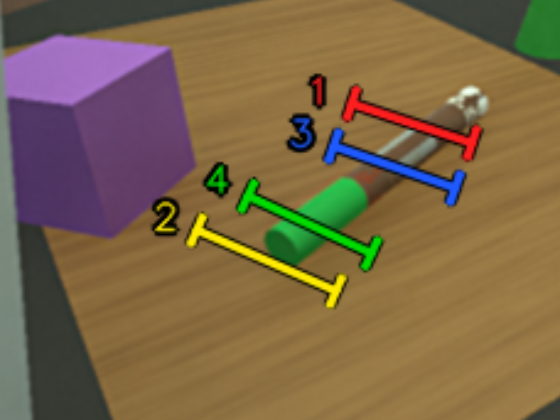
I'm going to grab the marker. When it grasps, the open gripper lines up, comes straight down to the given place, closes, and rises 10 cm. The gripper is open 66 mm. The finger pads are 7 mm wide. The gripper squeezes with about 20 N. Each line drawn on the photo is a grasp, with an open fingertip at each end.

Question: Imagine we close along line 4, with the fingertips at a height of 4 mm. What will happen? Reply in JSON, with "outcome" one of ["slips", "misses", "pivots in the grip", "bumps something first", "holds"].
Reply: {"outcome": "holds"}
